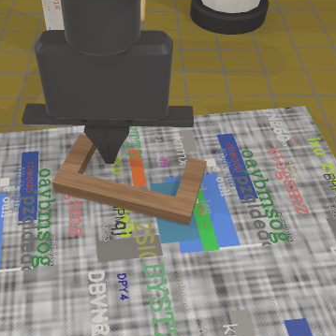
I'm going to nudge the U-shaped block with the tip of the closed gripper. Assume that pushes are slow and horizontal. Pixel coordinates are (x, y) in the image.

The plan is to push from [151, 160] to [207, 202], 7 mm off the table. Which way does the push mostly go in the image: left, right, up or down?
right

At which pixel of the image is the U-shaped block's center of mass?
[127, 184]

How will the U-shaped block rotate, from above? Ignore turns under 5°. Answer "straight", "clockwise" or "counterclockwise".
clockwise
